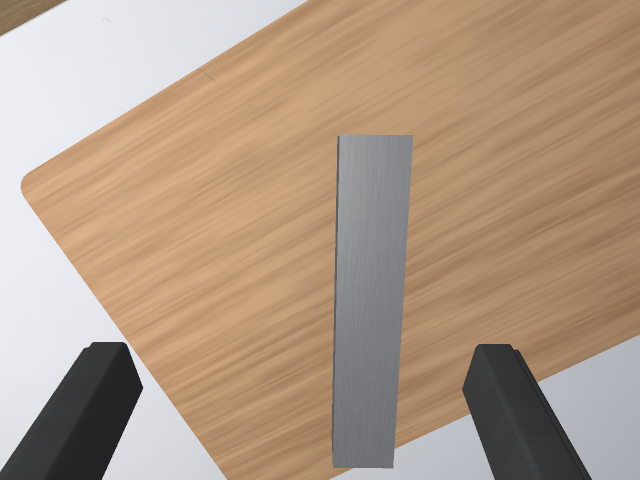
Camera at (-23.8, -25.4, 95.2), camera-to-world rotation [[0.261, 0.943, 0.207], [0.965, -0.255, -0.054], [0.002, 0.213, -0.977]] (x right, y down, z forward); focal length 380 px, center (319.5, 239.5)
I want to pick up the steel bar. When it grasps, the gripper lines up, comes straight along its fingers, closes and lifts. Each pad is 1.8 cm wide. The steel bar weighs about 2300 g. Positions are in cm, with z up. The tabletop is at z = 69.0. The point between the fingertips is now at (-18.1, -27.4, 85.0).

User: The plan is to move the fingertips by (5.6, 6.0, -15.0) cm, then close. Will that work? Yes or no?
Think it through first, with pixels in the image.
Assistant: Open fingertips: (345, 300) and (484, 301)
Their height above the table: 1.1 cm
Way in: a finger hits the steel bar at (335, 336).
Answer: No

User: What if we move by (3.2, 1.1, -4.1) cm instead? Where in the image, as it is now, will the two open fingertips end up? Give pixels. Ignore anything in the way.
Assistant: (234, 373) and (469, 374)
